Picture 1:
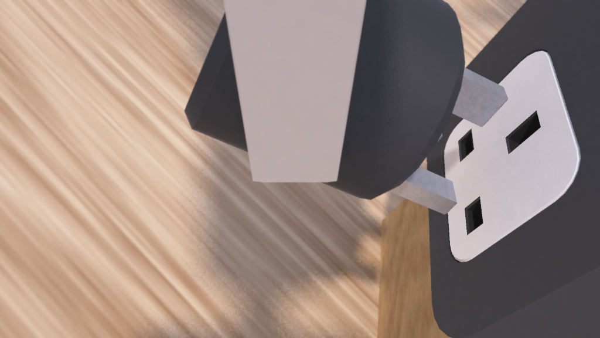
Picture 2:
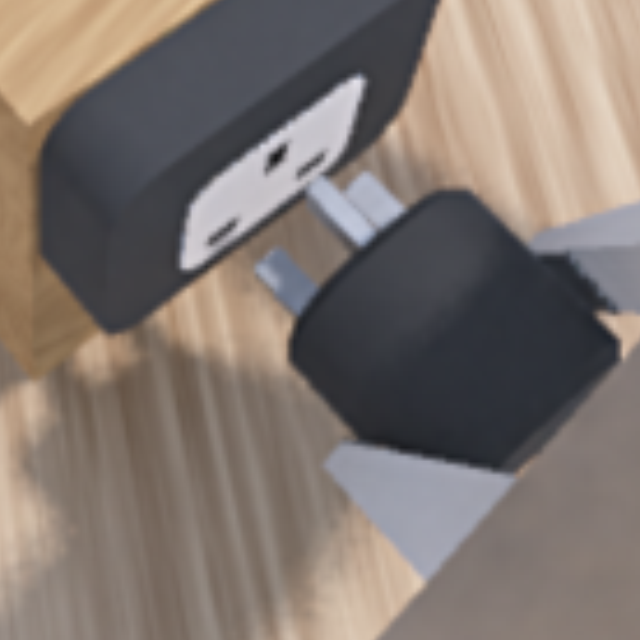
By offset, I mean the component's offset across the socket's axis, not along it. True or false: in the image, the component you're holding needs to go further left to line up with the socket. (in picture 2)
True
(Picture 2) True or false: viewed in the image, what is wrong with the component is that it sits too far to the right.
True
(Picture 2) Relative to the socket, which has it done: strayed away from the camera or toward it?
toward
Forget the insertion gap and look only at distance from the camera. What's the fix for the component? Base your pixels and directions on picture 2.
Move it away from the camera.
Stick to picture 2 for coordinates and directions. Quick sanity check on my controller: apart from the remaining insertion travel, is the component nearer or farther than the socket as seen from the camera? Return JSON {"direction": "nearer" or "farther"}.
{"direction": "nearer"}
